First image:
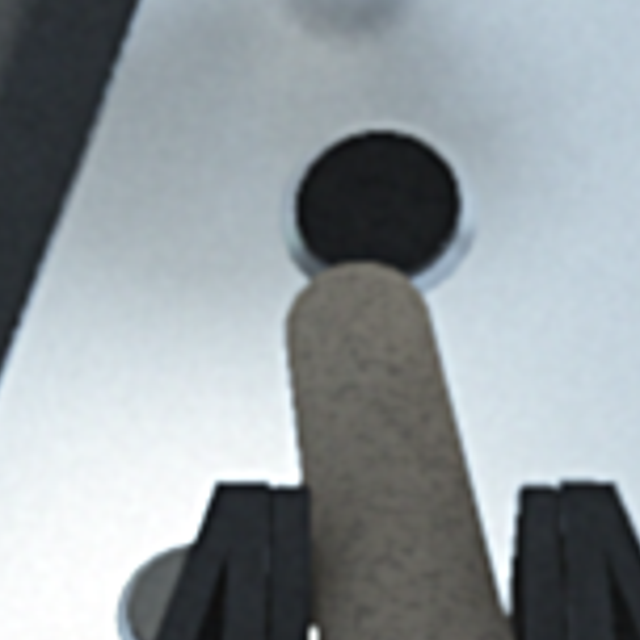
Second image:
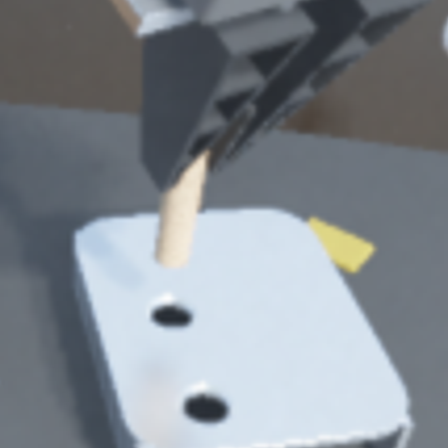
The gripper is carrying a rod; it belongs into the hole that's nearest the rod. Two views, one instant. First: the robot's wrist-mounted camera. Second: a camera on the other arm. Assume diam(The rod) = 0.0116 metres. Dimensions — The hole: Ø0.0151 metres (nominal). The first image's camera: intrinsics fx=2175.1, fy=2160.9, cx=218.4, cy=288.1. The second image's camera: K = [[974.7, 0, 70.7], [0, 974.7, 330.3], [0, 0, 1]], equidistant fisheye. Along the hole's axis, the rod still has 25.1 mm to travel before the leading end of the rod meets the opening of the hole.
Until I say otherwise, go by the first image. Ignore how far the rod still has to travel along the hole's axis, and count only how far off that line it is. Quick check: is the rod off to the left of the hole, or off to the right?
It's off to the left.
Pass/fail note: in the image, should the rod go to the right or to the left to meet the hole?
To the right
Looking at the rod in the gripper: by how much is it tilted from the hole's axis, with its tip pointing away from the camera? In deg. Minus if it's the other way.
-2
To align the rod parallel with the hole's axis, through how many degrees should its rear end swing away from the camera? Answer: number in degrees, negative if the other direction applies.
-2
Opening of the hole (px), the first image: (379, 214)
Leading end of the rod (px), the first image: (358, 330)
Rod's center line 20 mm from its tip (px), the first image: (380, 455)
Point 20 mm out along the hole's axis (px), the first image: (399, 301)
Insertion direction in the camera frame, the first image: [-0.01, -0.38, 0.92]
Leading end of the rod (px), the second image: (170, 257)
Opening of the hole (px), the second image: (171, 312)
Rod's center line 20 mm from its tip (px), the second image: (178, 207)
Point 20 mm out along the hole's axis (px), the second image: (177, 266)
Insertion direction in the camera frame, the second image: [-0.03, 0.75, 0.66]
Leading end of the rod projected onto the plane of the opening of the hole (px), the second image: (163, 316)
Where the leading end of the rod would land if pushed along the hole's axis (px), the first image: (338, 217)
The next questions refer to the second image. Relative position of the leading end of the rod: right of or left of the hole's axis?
Left
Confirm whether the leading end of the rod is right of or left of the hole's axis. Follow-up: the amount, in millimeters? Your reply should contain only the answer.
Left, 2.6 mm
